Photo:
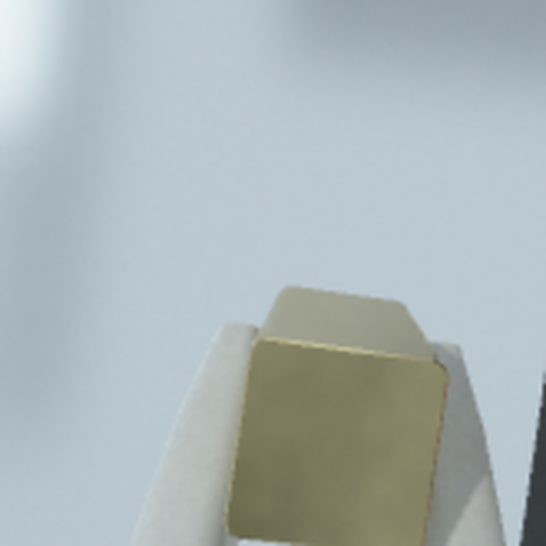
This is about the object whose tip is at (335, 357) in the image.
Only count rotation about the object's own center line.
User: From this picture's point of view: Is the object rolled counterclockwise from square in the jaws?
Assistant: No
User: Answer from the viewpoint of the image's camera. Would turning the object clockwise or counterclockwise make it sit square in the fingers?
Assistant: Counterclockwise
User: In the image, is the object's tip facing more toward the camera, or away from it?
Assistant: Away
